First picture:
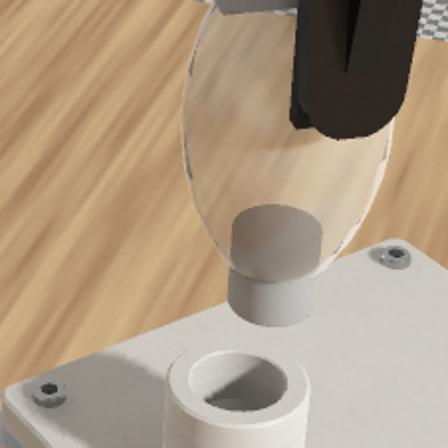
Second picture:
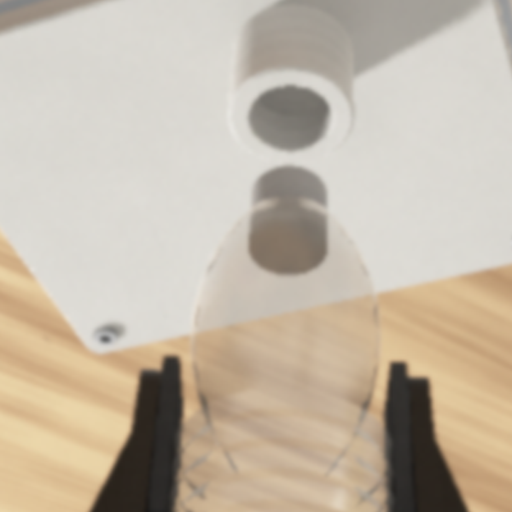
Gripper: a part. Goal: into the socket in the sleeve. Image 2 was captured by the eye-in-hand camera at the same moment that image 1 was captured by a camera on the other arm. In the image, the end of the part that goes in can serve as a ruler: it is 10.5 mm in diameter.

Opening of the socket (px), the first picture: x=238, y=380
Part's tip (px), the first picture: x=270, y=302
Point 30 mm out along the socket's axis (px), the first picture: x=253, y=172
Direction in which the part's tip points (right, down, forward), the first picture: [0.00, 0.83, 0.56]
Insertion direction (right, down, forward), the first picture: [0.00, 0.83, 0.56]
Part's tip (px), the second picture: x=289, y=192
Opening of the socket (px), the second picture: x=291, y=119
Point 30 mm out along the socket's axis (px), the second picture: x=287, y=276
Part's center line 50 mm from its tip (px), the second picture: x=281, y=501
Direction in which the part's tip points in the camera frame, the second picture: [0.03, -0.77, 0.63]
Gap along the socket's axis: 11.3 mm
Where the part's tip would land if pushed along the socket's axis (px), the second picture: x=290, y=137
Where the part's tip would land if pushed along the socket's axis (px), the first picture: x=264, y=376
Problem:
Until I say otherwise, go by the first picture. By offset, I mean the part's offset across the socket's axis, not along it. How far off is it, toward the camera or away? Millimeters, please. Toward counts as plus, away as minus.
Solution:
-1.2 mm
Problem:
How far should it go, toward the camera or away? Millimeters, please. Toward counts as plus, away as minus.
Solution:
+1.2 mm
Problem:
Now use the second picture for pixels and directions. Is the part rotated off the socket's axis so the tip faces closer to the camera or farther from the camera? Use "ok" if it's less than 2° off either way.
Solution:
ok
